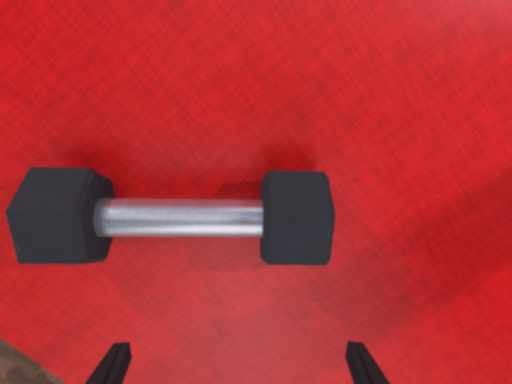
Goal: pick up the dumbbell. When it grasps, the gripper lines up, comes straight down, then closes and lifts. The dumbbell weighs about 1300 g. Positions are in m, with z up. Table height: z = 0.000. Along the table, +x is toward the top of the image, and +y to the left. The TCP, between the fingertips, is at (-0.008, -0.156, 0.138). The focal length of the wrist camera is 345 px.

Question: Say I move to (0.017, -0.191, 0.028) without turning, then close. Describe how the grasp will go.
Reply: It slips out of the fingers as they lift.

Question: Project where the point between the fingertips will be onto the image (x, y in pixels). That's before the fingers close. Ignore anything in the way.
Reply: (299, 175)

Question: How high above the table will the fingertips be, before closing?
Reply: 0.028 m

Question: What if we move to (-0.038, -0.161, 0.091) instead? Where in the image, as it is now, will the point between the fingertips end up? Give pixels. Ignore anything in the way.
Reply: (251, 322)
